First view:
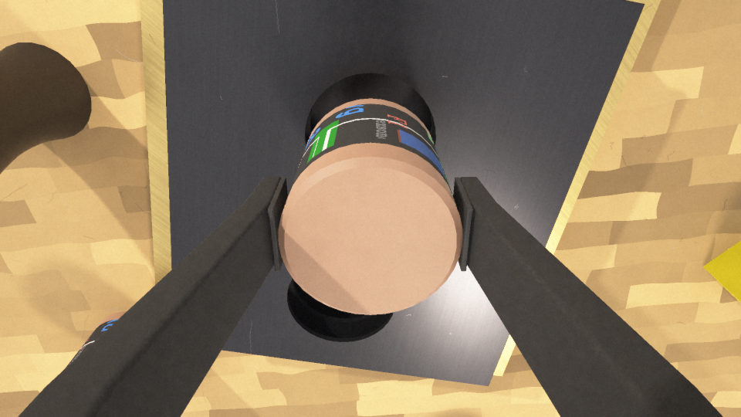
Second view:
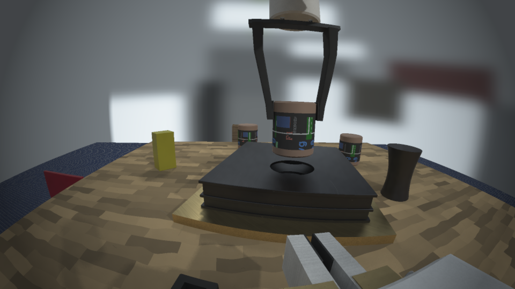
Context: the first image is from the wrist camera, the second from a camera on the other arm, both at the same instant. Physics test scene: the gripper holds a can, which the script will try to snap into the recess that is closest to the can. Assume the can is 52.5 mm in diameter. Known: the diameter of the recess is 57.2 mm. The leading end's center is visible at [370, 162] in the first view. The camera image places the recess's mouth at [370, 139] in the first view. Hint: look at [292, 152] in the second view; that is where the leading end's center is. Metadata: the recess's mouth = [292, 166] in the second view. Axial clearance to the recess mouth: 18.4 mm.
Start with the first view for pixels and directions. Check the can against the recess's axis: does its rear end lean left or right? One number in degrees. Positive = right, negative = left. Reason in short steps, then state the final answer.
Leading end at [370, 162]
50 mm back along its center line: [370, 222]
If it were straight, that would be at [368, 222]
The difference has a component of 2.2 px right
At about 3.25 px/mm, that's 2.2 / 3.25 = 0.7 mm
Its rear end leans asin(0.7 / 50) = 1° that way, so its leading end points left
Answer: 1
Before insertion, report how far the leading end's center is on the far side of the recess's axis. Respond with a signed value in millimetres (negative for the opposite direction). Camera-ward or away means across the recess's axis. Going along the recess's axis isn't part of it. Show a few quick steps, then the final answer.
The first view: leading end at [370, 162], recess at [370, 139]
The second view: leading end at [292, 152], recess at [292, 166]
Let g be the gap along the axis, d the offset away from the first view's camera, and s the offset to the right in the first view
s ≈ 0.4 mm
In the first view it looks 8.8 mm out along the axis: 0.33 g + 0.94 d = 8.8
In the second view it looks 18.3 mm out along the axis: 0.95 g + 0.32 d - 0.04 s = 18.3
Solving: g = 18.3 mm, d = 2.9 mm
Answer: 2.9
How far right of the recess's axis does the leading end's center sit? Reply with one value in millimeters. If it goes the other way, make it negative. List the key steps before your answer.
Leading end at [370, 162], recess at [370, 139]
Gap along the axis ≈ 18.4 mm
Pushed straight in, it lands at [371, 146]
Its miss has a component of 1.0 px right
Scale that way ≈ 2.29 px/mm
Offset = 1.0 / 2.29 = 0.4 mm
Answer: 0.4
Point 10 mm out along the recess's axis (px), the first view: [370, 147]
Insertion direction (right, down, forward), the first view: [0.01, -0.46, 0.89]
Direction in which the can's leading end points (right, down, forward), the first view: [0.00, -0.46, 0.89]
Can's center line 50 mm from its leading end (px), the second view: [294, 112]
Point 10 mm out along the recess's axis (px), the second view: [292, 159]
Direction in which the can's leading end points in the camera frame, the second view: [-0.01, 0.98, 0.20]
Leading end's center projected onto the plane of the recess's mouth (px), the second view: [291, 166]
